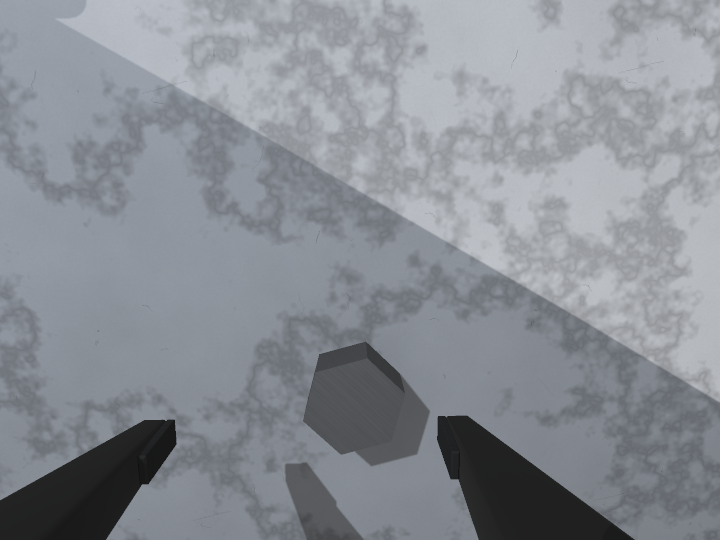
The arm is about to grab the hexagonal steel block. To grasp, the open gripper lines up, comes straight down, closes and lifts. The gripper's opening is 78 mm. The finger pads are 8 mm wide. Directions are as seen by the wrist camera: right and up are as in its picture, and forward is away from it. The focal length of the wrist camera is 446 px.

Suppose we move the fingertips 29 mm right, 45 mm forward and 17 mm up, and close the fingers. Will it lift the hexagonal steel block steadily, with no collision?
No.

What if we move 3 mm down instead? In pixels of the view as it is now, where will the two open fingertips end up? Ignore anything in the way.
(176, 441) and (437, 438)

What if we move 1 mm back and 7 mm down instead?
(174, 457) and (438, 454)

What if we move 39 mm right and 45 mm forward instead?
(319, 390) and (514, 388)

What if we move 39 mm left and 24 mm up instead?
(45, 351) and (307, 348)

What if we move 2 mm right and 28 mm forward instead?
(213, 403) and (429, 400)

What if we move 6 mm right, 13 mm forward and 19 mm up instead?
(211, 358) and (449, 355)

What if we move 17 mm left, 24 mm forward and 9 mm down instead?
(156, 431) and (377, 428)

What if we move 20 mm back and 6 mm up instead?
(143, 435) and (450, 431)
